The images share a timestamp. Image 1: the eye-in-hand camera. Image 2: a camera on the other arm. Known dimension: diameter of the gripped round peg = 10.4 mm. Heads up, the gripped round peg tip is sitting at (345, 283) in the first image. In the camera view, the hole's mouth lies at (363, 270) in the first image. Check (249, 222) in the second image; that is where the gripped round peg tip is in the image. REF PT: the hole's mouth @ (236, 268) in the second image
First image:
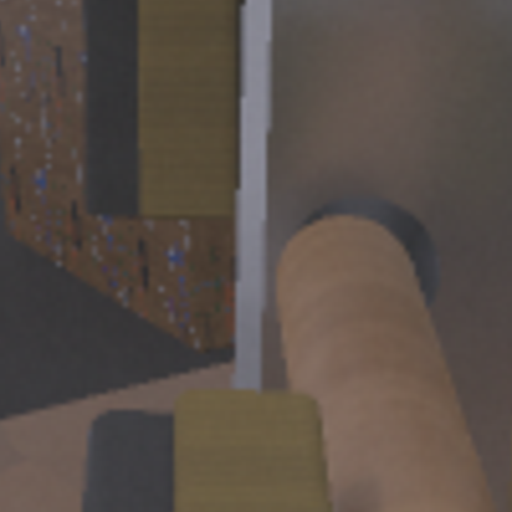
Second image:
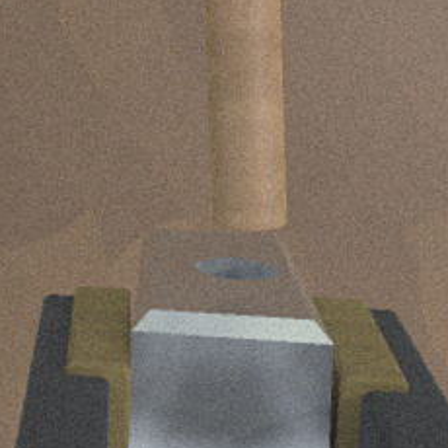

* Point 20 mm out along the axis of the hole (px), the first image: (363, 350)
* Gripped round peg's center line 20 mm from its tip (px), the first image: (364, 365)
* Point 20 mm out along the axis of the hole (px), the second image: (242, 129)
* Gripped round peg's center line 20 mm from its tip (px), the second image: (244, 81)
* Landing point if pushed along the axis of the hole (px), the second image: (247, 270)
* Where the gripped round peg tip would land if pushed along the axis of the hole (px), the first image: (345, 258)

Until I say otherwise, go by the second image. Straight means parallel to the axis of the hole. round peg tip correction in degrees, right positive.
-4

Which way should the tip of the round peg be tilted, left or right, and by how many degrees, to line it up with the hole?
Left, 4 degrees

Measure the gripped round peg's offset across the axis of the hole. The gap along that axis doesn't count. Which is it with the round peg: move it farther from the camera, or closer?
Move it farther from the camera, 0.8 mm.

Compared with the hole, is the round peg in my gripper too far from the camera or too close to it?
It's too close to the camera.

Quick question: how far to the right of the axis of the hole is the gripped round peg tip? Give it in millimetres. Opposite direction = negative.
1.5

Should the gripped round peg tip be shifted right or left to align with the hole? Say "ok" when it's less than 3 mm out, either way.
ok

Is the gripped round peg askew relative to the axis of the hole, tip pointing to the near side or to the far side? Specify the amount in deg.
1 deg to the far side

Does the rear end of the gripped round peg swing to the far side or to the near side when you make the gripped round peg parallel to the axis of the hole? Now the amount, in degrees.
1 deg to the far side

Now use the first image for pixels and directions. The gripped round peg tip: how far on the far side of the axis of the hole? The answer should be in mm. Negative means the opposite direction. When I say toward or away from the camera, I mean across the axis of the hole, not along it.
-1.0

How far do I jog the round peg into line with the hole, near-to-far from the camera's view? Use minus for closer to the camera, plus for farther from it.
+1.0 mm
